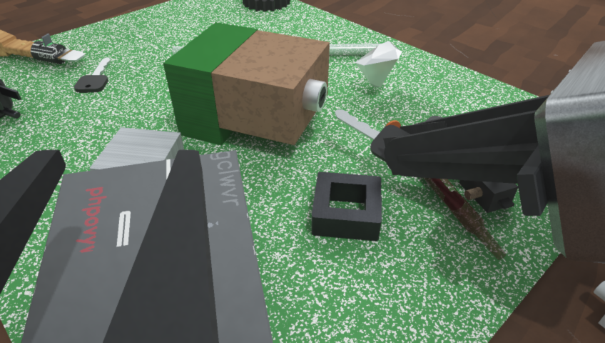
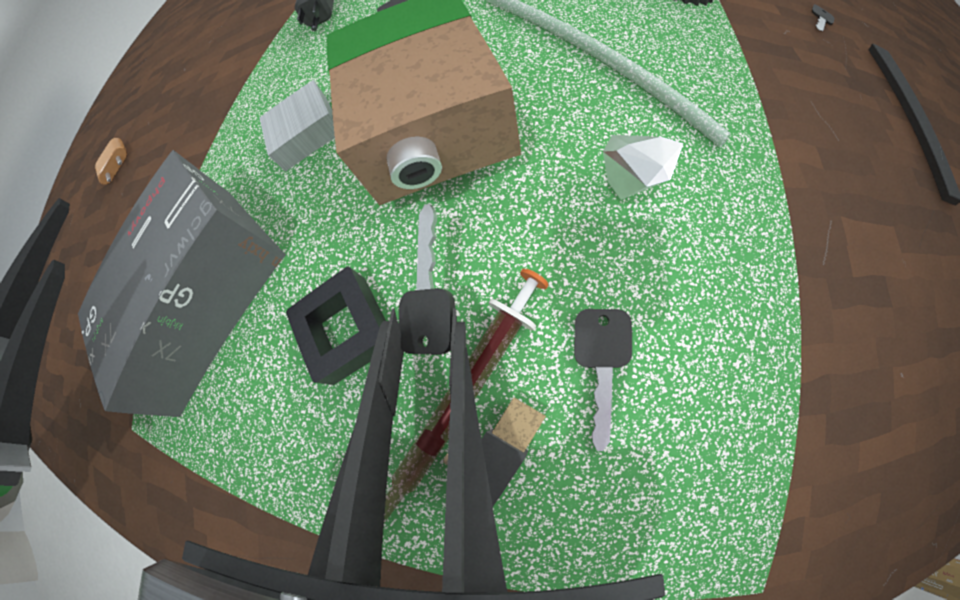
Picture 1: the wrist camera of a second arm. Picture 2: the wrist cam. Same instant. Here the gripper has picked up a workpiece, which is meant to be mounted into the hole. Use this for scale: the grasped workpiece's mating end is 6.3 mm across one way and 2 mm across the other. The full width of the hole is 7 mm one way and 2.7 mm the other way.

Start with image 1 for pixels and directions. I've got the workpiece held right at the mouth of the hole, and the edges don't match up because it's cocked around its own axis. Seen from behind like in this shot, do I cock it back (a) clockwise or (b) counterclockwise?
a

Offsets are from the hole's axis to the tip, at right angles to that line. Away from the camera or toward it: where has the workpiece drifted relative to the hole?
Away from it

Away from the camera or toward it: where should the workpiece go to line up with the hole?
Toward it

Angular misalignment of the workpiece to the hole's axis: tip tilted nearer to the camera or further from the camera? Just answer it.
Further

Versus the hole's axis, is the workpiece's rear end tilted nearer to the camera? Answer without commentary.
Yes

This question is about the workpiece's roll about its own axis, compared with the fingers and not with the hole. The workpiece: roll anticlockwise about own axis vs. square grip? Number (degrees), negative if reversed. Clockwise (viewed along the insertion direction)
30

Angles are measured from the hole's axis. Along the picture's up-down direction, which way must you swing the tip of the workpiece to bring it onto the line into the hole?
Downward

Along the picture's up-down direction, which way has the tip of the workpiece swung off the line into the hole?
Upward
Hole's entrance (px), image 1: (322, 97)
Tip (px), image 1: (336, 111)
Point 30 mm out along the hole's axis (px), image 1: (374, 107)
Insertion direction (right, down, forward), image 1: [-0.93, -0.23, 0.27]
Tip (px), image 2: (428, 205)
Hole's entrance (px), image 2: (416, 173)
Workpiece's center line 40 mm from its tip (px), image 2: (425, 325)
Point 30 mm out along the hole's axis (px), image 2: (438, 251)
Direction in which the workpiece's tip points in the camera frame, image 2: [0.00, -0.99, 0.12]
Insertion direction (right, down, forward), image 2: [-0.28, -0.91, 0.30]
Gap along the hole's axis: 9 mm
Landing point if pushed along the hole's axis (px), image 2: (423, 185)
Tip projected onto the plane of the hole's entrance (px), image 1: (321, 108)
